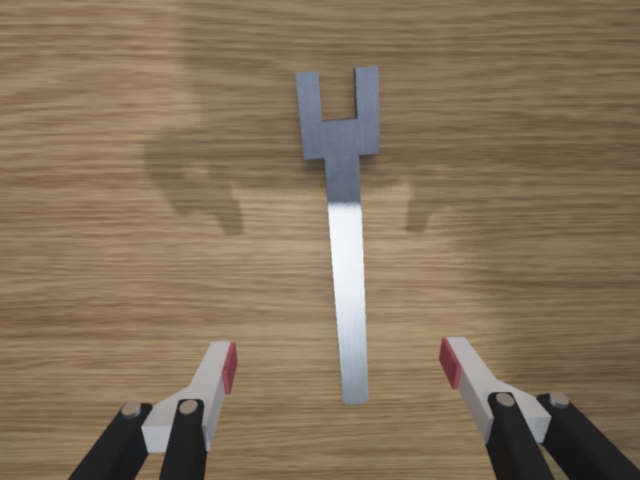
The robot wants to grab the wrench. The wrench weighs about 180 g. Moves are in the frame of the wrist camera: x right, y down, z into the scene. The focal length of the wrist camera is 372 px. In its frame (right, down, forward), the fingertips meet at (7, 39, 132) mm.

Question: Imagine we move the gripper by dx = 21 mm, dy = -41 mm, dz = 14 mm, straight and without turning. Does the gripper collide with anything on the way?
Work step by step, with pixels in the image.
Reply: Path of the gripper's tip: (339, 350) to (390, 234)
Height above the table: 58 mm to 30 mm
Nothing is in the way.
Answer: No
